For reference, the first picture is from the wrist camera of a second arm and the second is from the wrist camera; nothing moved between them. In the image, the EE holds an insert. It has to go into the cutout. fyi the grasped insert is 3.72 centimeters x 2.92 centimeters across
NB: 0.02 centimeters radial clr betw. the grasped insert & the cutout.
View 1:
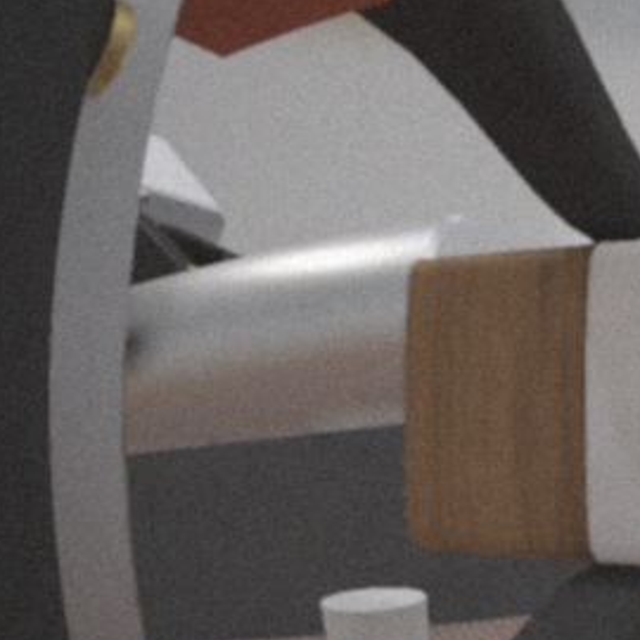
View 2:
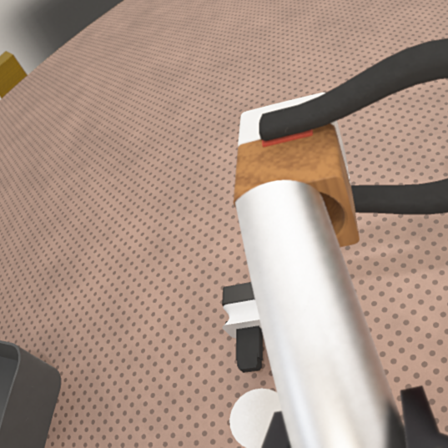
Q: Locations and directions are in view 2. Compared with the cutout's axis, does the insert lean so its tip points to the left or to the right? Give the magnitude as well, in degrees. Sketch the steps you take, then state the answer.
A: Tip at (275, 212)
50 mm back along its center line: (308, 330)
If it were straight, that would be at (278, 331)
The difference has a component of 29.6 px to the right
At about 3.14 px/mm, that's 29.6 / 3.14 = 9.4 mm
Its back end leans asin(9.4 / 50) = 11° that way, so its tip points to the left
Answer: 11° left

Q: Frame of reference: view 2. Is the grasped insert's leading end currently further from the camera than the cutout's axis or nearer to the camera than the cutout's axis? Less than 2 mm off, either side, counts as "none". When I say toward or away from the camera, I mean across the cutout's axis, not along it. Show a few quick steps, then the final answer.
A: View 2: tip at (275, 212), cutout at (300, 223)
View 1: tip at (472, 314), cutout at (480, 402)
Let g be the gap along the axis, d the offset away from view 2's camera, and s the offset to the right in view 2
s ≈ -9.5 mm
In view 2 it looks -4.5 mm out along the axis: 0.76 g + 0.65 d + 0.02 s = -4.5
In view 1 it looks -16.1 mm across the axis (down is positive): 0.97 d + 0.26 s = -16.1
Solving: g = 6.3 mm, d = -14.1 mm
Answer: nearer

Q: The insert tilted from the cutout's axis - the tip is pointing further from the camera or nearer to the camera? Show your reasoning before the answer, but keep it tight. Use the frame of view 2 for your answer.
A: If it were straight, the insert would be seen about 48° from end-on
It's seen about 51° from end-on
Its back end leans 51 - 48 = 3° further from the camera, so its tip points nearer to the camera
Answer: nearer

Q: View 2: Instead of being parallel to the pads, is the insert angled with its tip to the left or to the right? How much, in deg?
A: 9° left

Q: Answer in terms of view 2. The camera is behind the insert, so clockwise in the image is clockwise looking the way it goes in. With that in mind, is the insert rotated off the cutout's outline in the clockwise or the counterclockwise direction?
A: It's rotated off in the counterclockwise direction.

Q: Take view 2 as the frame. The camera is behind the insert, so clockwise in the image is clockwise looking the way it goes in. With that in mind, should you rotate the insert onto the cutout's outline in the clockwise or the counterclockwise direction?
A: Rotate it in the clockwise direction.
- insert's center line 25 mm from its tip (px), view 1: (364, 330)
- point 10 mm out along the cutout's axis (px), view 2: (301, 242)
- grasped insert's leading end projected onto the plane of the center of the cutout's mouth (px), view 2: (275, 200)
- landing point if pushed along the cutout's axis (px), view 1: (499, 313)
